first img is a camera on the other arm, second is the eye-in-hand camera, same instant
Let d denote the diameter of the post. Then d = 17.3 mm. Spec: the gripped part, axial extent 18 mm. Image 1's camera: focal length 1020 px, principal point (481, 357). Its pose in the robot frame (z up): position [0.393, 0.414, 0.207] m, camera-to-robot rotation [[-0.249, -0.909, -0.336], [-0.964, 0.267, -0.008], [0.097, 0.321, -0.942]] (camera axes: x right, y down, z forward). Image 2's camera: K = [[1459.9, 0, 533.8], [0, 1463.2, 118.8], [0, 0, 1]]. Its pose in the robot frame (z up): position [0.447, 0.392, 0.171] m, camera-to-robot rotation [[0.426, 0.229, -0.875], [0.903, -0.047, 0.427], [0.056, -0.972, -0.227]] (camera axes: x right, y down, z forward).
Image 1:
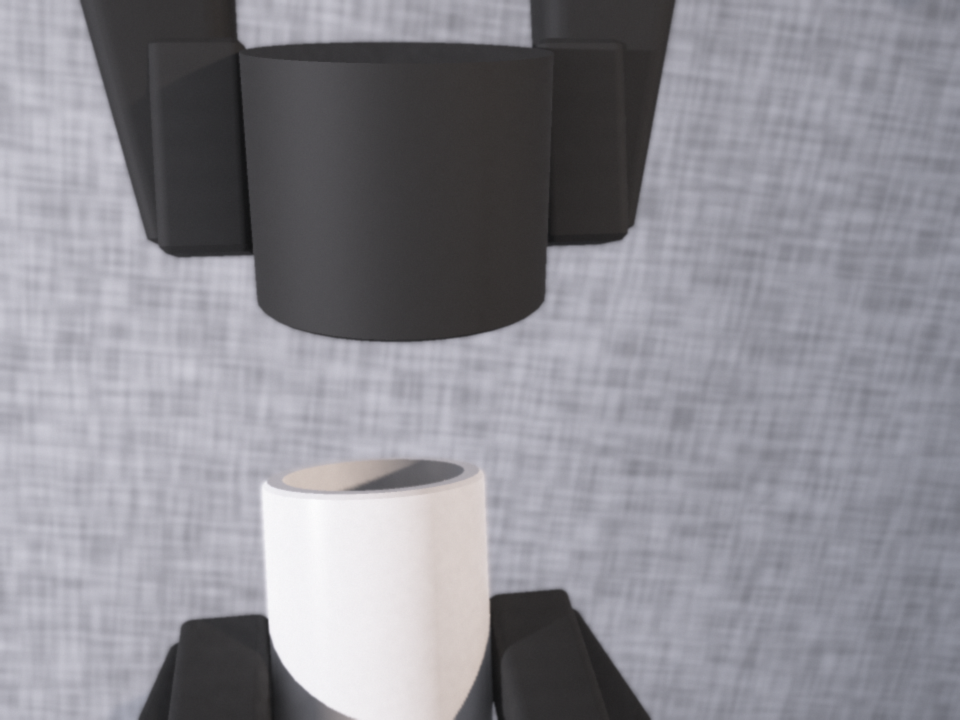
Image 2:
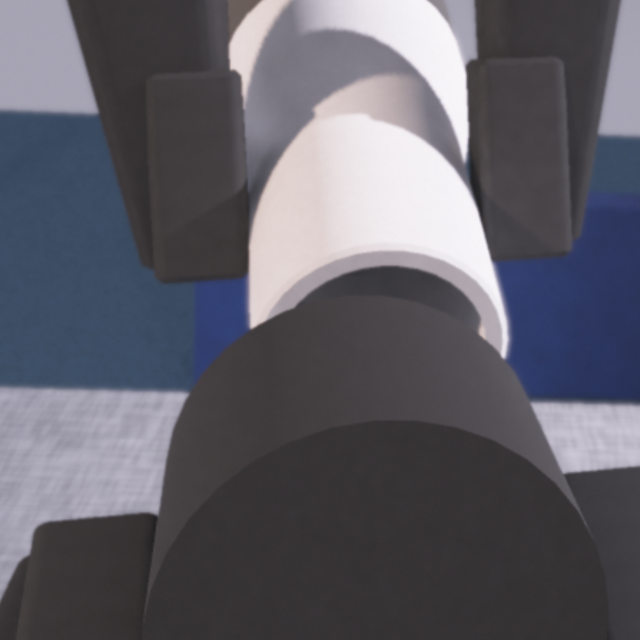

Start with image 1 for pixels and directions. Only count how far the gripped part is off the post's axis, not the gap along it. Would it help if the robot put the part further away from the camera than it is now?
Yes
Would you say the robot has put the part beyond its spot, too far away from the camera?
No
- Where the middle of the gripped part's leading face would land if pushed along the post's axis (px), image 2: (341, 326)
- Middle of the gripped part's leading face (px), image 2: (356, 471)
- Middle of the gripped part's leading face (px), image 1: (402, 295)
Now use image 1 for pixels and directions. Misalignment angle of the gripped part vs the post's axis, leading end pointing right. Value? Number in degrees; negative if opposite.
-1
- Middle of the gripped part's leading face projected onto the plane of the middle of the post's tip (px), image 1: (410, 476)
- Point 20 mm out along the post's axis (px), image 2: (412, 577)
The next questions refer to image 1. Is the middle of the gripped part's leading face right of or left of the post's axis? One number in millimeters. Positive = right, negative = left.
3
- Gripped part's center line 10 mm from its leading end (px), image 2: (369, 556)
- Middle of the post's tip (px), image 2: (381, 352)
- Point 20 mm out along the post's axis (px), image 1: (362, 217)
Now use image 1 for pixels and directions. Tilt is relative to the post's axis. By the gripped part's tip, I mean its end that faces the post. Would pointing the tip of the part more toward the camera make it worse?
No
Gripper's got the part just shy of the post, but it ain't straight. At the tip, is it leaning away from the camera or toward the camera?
Away
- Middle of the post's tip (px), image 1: (374, 473)
